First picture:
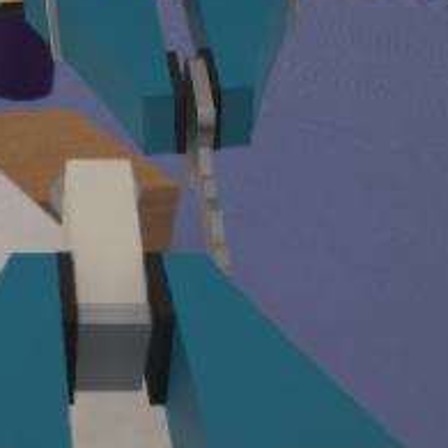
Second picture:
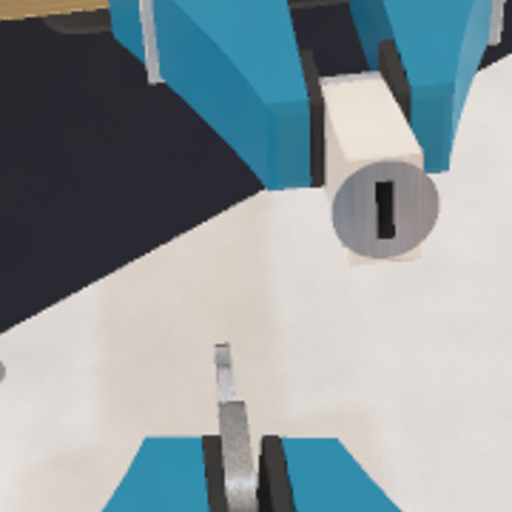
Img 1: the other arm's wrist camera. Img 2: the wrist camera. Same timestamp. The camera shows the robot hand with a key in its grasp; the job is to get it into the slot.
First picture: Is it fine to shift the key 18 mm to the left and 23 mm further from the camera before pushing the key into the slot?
No. That move goes the wrong way. Move the key 18 mm to the left and 23 mm nearer to the camera. Then push it straight in.
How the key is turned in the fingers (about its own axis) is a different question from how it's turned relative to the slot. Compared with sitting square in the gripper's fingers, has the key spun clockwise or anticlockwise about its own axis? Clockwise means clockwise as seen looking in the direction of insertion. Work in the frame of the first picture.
anticlockwise
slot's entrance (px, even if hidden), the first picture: (95, 194)
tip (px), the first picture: (222, 271)
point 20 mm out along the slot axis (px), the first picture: (87, 110)
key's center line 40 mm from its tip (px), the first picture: (193, 110)
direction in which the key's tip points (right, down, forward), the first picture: [-0.01, 0.71, -0.71]
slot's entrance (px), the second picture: (385, 210)
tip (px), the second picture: (222, 351)
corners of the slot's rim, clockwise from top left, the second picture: (375, 182), (394, 180), (394, 237), (376, 239)
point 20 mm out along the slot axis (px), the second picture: (415, 283)
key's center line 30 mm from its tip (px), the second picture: (235, 477)
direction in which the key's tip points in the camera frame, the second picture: [0.02, -0.49, 0.87]
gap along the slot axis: 0 mm
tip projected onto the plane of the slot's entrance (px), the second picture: (222, 350)
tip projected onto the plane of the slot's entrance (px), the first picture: (222, 272)
